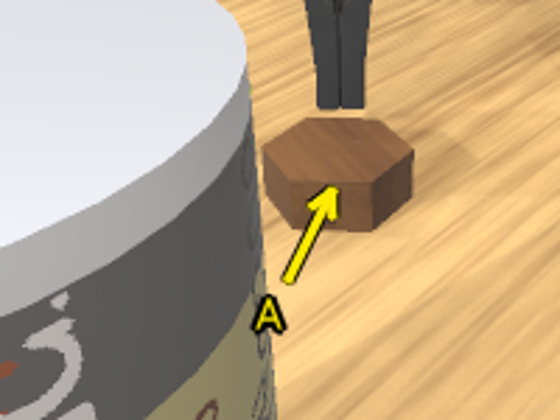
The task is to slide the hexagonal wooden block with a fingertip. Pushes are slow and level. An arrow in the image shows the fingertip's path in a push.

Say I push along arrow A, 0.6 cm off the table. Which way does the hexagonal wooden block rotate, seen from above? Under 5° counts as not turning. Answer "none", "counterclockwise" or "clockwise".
none
